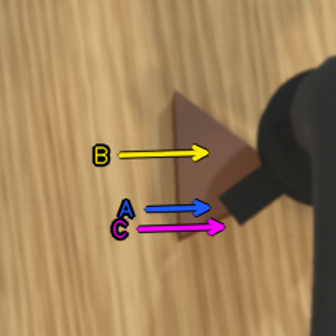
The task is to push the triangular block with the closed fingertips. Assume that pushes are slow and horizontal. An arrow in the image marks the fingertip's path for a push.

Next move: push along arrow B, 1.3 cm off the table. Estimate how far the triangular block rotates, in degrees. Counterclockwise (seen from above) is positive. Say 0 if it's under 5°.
-30
